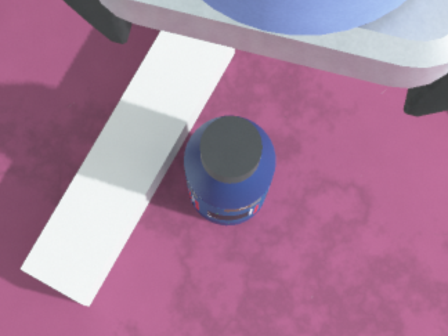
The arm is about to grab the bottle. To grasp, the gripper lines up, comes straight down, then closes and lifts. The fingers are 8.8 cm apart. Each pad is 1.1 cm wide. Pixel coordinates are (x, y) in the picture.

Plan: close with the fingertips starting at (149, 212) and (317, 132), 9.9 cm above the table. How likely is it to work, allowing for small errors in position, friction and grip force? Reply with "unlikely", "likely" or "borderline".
borderline
